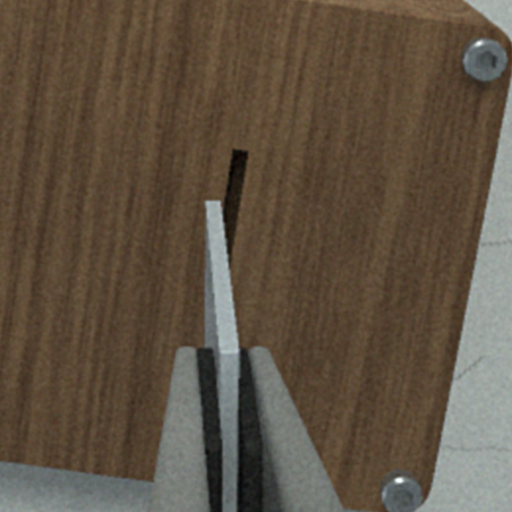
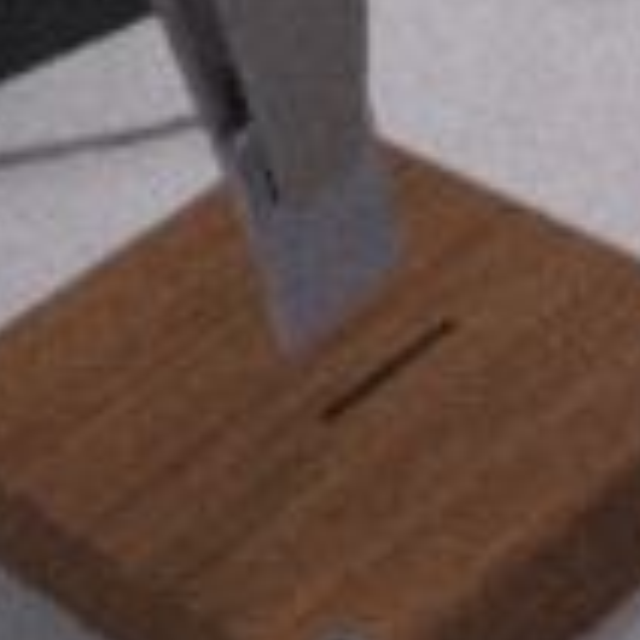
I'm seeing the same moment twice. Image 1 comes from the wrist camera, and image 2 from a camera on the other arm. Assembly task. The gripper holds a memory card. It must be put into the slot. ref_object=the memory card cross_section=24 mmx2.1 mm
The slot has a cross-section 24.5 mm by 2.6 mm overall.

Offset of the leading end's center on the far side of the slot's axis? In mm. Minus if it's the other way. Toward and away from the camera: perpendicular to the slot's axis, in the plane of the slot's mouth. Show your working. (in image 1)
Image 1: leading end at (212, 278), slot at (228, 223)
Image 2: leading end at (345, 301), slot at (390, 369)
Let g be the gap along the axis, d the offset away from image 1's camera, and s the offset to the right in image 1
s ≈ -3.4 mm
In image 1 it looks 7.0 mm out along the axis: 0.49 g + 0.87 d + 0.02 s = 7.0
In image 2 it looks 10.2 mm out along the axis: 0.78 g - 0.47 d - 0.41 s = 10.2
Solving: g = 12.1 mm, d = 1.3 mm
Answer: 1.3

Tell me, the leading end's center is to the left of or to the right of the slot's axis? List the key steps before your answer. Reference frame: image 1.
Leading end at (212, 278), slot at (228, 223)
Gap along the axis ≈ 12.0 mm
Pushed straight in, it lands at (208, 233)
Its miss has a component of 21.6 px to the left
Scale that way ≈ 6.28 px/mm
Offset = 21.6 / 6.28 = 3.4 mm
Answer: left

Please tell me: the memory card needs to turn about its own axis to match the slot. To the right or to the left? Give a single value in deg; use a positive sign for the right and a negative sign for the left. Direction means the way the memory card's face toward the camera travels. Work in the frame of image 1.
8
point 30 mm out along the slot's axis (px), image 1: (246, 351)
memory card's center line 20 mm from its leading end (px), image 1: (221, 376)
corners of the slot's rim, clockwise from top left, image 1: (232, 148), (249, 151), (225, 296), (208, 293)
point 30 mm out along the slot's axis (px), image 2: (343, 189)
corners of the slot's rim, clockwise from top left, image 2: (317, 416), (447, 318), (460, 324), (330, 423)
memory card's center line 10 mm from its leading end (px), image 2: (329, 240)
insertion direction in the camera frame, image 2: [0.09, 0.73, 0.68]
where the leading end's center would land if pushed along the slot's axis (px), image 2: (364, 370)

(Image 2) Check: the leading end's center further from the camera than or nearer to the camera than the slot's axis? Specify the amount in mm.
1.2 mm further

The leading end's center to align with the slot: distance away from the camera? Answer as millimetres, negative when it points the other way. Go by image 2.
-1.2
